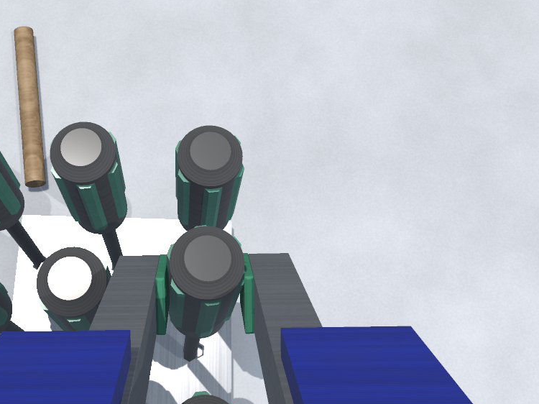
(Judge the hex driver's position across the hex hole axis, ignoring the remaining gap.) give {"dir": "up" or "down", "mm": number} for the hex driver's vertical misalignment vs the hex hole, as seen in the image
{"dir": "down", "mm": 2.7}

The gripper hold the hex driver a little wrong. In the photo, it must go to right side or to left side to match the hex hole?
Right side

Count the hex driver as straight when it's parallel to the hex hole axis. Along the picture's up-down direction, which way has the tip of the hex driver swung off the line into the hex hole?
Downward
